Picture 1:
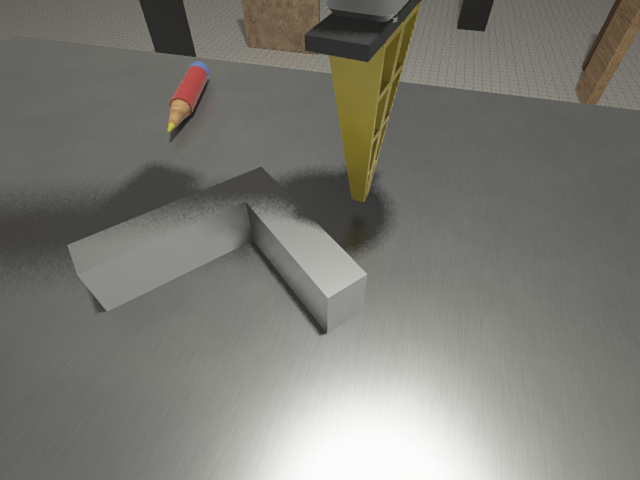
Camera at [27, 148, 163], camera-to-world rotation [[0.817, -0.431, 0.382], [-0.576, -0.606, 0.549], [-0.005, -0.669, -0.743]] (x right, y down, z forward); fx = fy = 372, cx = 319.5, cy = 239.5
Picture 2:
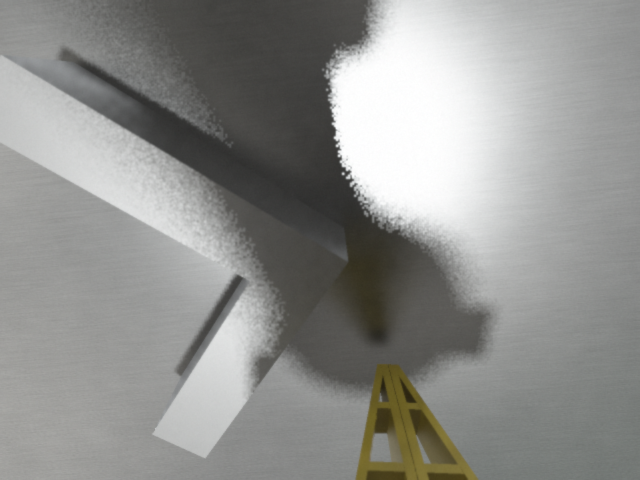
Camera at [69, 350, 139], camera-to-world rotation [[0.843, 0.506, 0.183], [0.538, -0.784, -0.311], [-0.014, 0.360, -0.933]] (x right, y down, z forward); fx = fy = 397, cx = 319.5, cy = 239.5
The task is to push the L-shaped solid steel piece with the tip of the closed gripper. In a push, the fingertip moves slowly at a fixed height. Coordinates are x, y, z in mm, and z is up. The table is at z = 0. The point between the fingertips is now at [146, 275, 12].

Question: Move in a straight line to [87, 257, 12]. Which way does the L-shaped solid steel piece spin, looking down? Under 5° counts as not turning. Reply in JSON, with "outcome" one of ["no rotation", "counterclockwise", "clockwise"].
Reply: {"outcome": "clockwise"}
